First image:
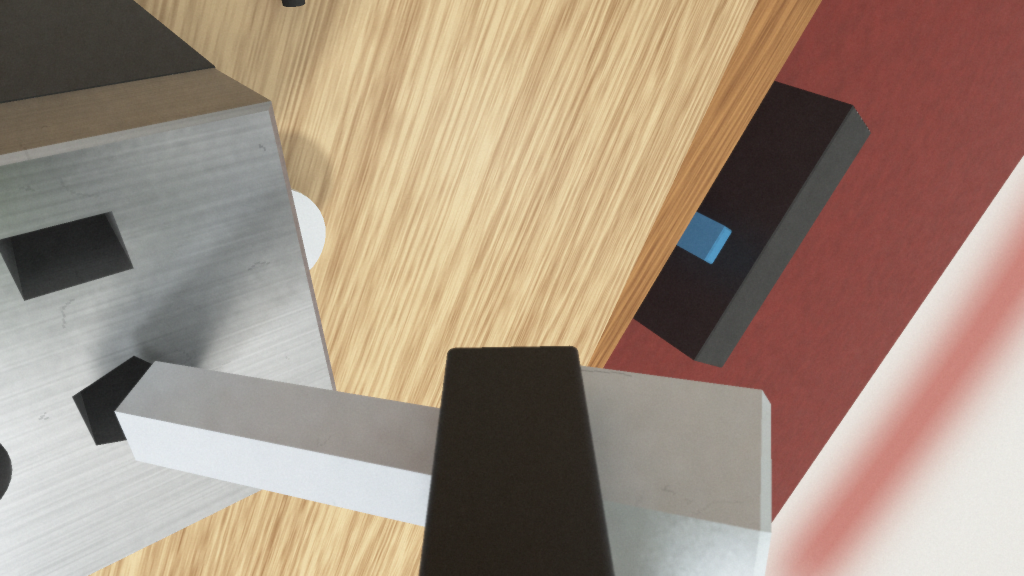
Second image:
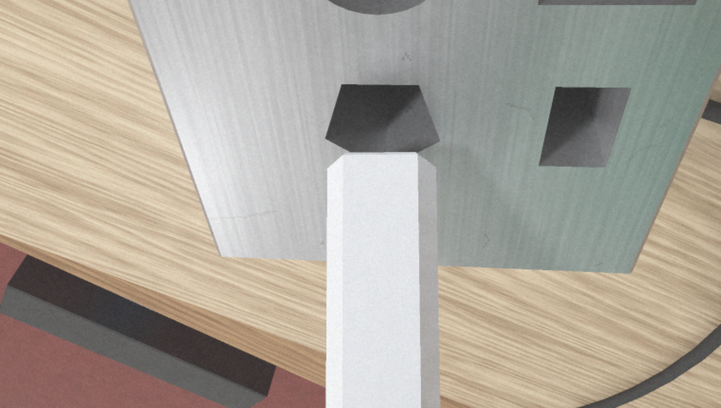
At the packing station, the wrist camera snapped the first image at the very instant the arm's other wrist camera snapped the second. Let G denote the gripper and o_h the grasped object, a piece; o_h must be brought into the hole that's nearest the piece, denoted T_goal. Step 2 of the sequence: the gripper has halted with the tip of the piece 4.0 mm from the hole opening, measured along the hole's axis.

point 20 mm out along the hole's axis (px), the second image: (367, 254)
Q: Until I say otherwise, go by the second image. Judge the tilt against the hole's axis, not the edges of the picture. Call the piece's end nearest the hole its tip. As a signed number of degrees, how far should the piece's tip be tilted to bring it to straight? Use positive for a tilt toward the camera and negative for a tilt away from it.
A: -34°
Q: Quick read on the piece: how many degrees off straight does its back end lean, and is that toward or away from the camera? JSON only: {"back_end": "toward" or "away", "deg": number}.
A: {"back_end": "away", "deg": 34}
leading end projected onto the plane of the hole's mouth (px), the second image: (383, 140)
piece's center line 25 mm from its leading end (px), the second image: (382, 374)
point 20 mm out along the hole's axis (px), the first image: (166, 488)
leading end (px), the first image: (156, 409)
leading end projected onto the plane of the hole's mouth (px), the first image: (150, 395)
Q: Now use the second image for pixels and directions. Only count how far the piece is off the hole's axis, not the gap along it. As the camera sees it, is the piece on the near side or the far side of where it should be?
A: the far side
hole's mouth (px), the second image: (381, 125)
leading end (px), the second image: (381, 162)
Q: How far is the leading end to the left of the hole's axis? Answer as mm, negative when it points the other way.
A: -0.4
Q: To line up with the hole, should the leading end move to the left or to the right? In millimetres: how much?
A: left, 0.4 mm
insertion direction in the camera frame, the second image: [0.09, -0.74, 0.67]
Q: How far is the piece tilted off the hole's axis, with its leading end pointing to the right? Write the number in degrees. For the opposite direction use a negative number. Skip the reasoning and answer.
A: -6
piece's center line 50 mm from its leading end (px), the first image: (491, 474)
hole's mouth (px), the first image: (132, 402)
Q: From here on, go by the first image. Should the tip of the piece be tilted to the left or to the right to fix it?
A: The tip should be tilted to the right.
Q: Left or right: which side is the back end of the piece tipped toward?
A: Right
